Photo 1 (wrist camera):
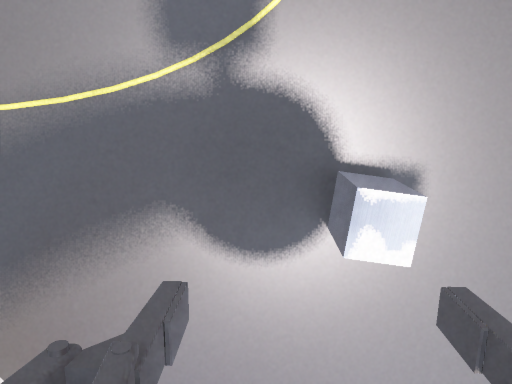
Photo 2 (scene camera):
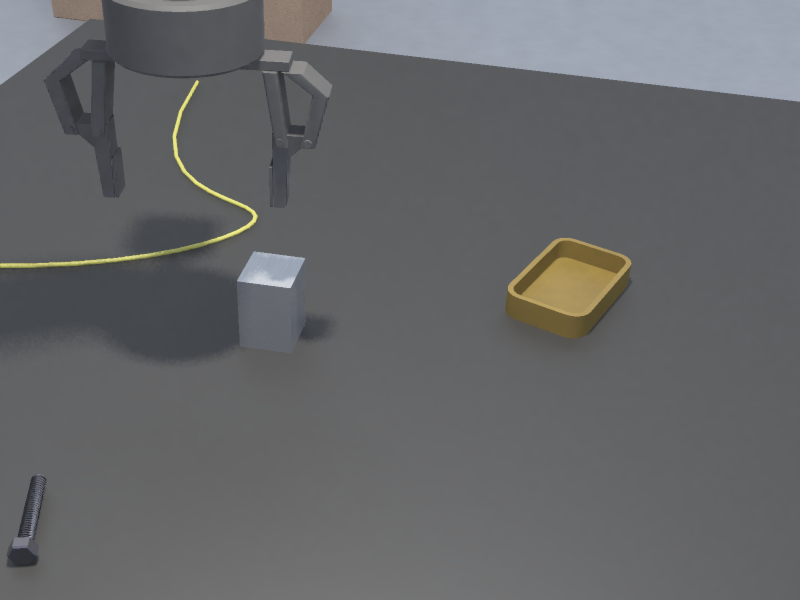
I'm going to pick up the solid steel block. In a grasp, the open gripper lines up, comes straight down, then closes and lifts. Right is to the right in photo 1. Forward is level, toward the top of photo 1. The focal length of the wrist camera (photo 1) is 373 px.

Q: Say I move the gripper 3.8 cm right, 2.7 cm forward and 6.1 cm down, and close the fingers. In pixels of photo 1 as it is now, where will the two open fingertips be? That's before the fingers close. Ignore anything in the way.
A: (289, 189) and (466, 191)

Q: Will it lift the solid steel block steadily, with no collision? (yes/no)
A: yes
